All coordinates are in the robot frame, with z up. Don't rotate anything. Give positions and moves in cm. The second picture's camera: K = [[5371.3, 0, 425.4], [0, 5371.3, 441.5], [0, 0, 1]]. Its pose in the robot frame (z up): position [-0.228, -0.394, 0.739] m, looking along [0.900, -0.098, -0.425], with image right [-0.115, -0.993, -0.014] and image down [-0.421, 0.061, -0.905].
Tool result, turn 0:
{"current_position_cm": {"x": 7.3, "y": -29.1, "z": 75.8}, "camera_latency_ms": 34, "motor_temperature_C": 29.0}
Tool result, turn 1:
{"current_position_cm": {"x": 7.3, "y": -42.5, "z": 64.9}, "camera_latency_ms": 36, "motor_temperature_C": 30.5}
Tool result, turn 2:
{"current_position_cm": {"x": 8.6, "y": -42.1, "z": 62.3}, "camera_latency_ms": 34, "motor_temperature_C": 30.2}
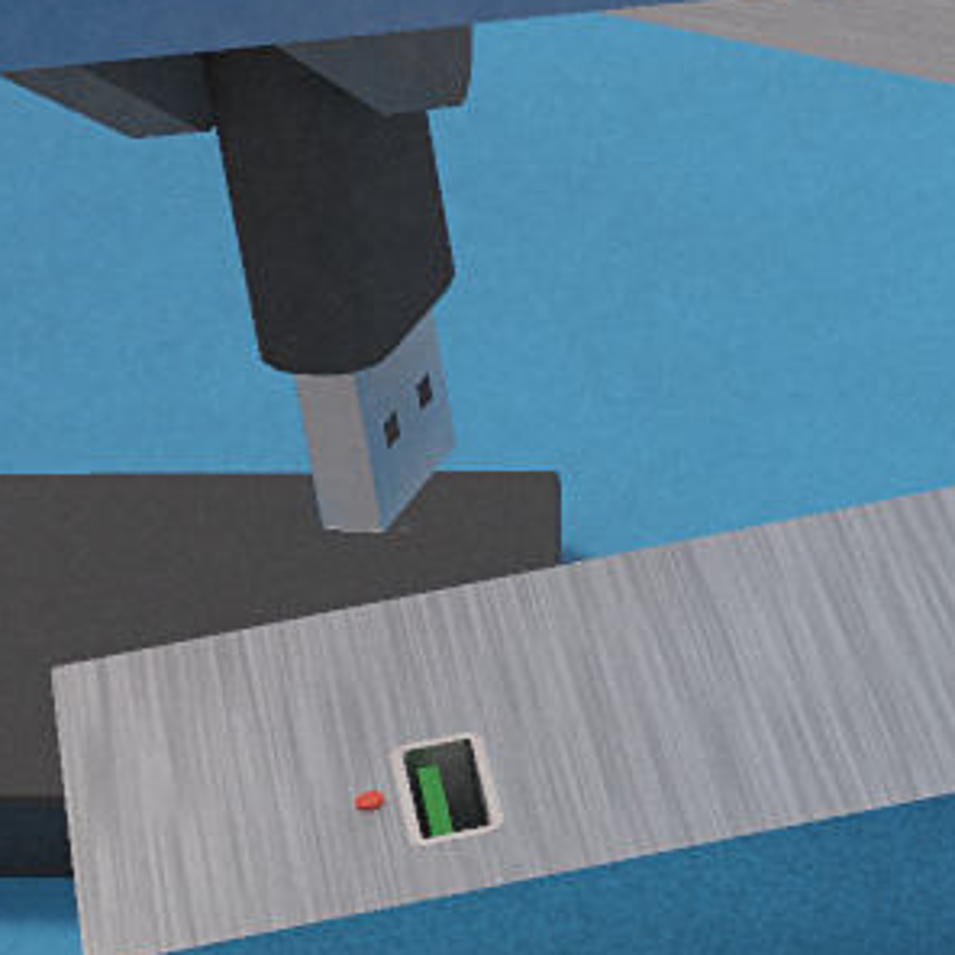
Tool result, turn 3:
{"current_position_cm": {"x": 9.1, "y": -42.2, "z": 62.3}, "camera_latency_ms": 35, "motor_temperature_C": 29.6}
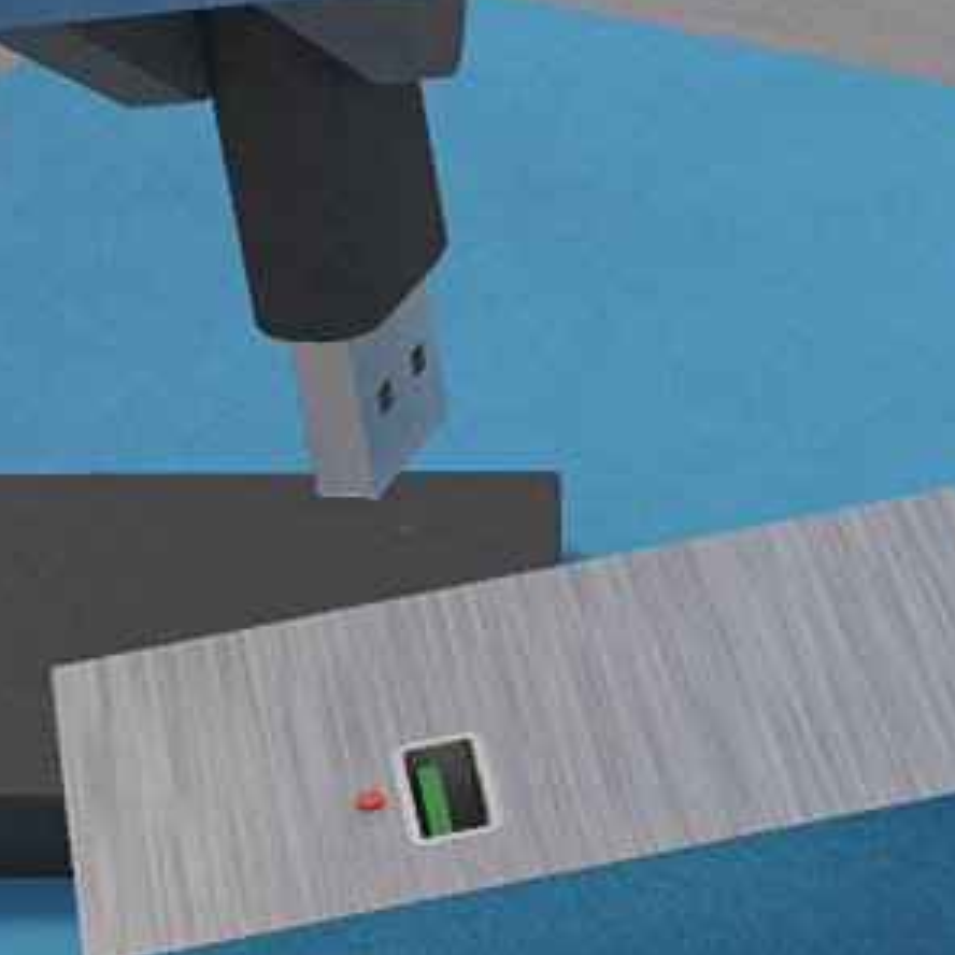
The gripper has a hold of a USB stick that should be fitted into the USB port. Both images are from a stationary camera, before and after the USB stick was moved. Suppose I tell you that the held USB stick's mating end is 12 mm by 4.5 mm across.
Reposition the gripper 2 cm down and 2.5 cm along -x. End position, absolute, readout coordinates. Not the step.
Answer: {"x": 6.6, "y": -42.2, "z": 60.3}

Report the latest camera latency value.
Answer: 35 ms

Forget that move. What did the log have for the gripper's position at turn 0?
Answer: {"x": 7.3, "y": -29.1, "z": 75.8}
